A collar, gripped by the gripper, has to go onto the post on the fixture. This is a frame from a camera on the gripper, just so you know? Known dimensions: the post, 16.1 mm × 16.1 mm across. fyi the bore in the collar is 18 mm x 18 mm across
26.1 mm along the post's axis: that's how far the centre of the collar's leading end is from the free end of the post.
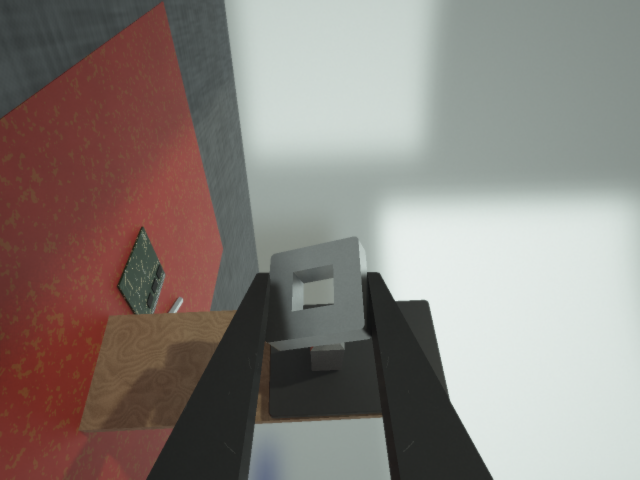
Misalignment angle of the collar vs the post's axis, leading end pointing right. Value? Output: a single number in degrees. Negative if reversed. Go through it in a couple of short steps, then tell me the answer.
Leading end at (322, 298)
10 mm back along its center line: (313, 288)
If it were straight, that would be at (322, 288)
The difference has a component of 8.9 px left
At about 2.46 px/mm, that's 8.9 / 2.46 = 3.6 mm
Its back end leans asin(3.6 / 10) = 21° that way, so its leading end points right
Answer: 21
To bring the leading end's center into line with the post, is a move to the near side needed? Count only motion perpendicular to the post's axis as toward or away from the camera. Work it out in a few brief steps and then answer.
Leading end at (322, 298), post at (326, 332)
Gap along the axis ≈ 26.1 mm
Pushed straight on, it lands at (322, 321)
Its miss has a component of 11.0 px to the far side
Scale that way ≈ 2.0 px/mm
Offset = 11.0 / 2.0 = 5.5 mm
Answer: Yes
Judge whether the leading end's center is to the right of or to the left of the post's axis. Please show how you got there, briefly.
Leading end at (322, 298), post at (326, 332)
Gap along the axis ≈ 26.1 mm
Pushed straight on, it lands at (322, 321)
Its miss has a component of 4.8 px left
Scale that way ≈ 2.08 px/mm
Offset = 4.8 / 2.08 = 2.3 mm
Answer: Left
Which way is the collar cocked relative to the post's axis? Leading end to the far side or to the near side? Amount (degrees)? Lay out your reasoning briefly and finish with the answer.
Leading end at (322, 298)
10 mm back along its center line: (313, 288)
If it were straight, that would be at (322, 288)
The difference has a component of 0.0 px to the near side
At about 2.23 px/mm, that's 0.0 / 2.23 = 0.0 mm
Its back end leans asin(0.0 / 10) = 0° that way
Answer: 0°
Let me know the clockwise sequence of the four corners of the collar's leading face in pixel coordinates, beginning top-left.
(282, 266), (365, 248), (372, 338), (277, 351)
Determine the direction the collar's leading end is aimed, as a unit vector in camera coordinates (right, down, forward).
[0.36, 0.52, 0.77]
